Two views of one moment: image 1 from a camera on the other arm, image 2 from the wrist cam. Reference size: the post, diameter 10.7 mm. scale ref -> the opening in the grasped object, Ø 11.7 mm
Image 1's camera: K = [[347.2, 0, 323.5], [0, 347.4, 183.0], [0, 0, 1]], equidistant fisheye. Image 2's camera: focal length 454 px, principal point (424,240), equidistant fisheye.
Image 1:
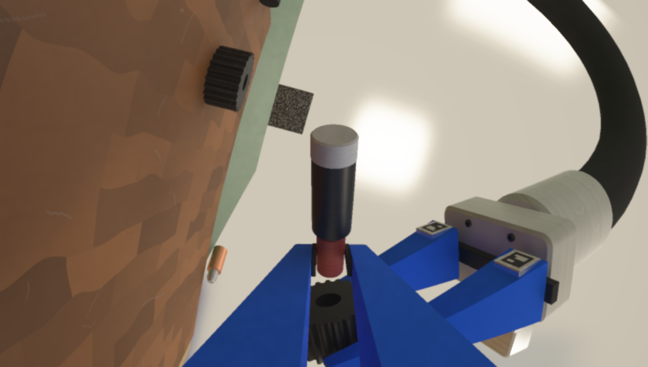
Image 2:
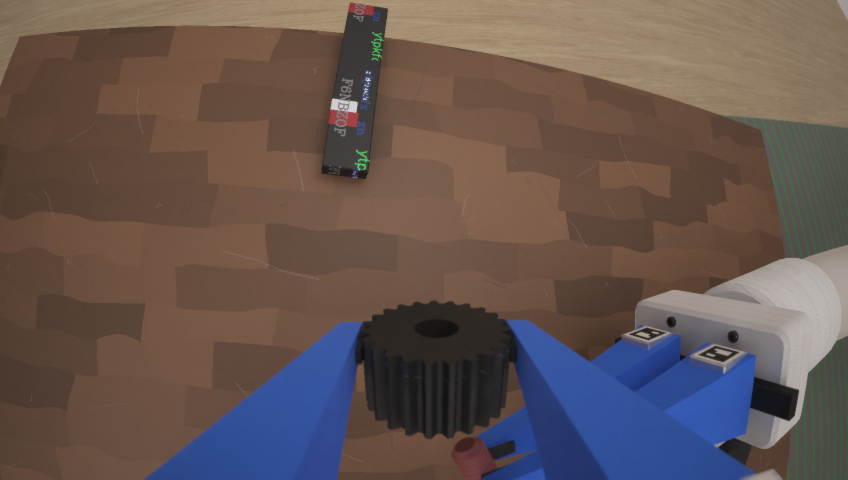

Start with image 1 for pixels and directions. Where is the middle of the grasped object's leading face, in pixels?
(328,300)
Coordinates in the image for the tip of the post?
(329,271)
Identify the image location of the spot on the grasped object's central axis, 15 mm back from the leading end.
(333,326)
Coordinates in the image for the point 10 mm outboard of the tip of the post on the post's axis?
(329,286)
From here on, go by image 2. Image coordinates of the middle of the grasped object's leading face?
(436,396)
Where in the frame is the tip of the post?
(464,444)
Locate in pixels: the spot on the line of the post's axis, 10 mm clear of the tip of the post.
(451,421)
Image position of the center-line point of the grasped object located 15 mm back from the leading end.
(436,349)
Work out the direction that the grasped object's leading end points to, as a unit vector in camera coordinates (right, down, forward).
[0.01, 0.97, 0.24]
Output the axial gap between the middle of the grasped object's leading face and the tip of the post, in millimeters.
20
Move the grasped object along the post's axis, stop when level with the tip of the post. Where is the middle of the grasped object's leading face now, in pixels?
(464,444)
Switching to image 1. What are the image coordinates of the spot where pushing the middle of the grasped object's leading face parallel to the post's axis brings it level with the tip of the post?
(329,270)
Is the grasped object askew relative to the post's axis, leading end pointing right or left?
Left
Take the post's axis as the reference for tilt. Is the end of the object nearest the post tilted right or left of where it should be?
left
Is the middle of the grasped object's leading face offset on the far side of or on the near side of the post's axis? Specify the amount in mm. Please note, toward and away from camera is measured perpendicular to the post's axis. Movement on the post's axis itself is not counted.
0 mm
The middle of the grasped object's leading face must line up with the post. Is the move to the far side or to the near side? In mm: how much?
0 mm
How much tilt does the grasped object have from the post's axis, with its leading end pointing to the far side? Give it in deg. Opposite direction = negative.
23
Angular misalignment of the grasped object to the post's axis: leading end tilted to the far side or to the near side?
Far side
